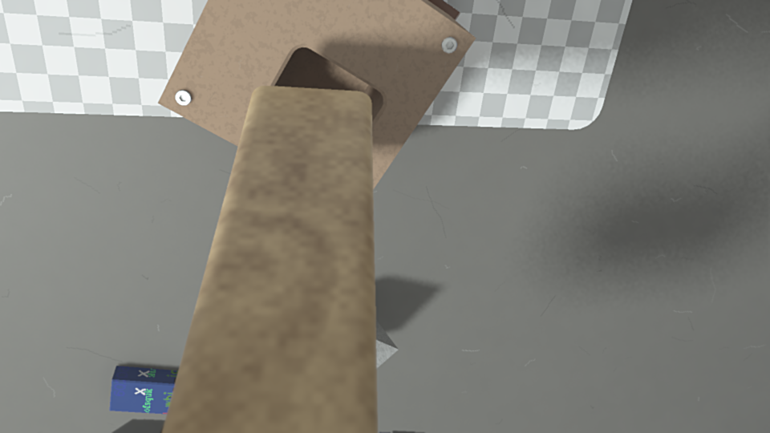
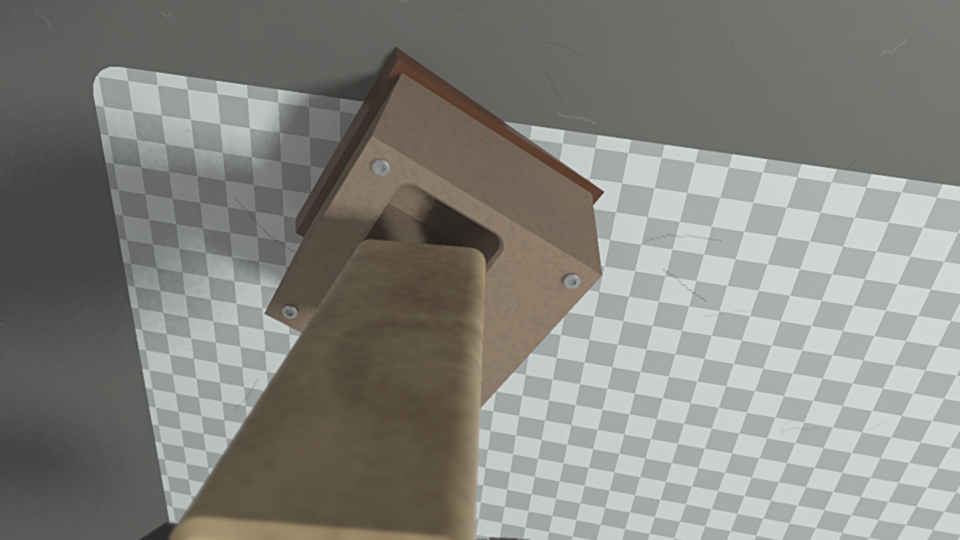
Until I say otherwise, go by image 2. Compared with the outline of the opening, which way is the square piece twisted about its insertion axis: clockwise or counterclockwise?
It's twisted counterclockwise.
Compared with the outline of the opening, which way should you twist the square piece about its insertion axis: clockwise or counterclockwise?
Twist it clockwise.
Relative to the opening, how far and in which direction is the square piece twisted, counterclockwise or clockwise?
It's twisted 29° counterclockwise.
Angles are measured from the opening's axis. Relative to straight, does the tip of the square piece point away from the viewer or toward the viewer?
away
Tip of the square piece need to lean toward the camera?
Yes
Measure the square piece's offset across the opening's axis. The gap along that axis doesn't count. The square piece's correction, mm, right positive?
-1 mm
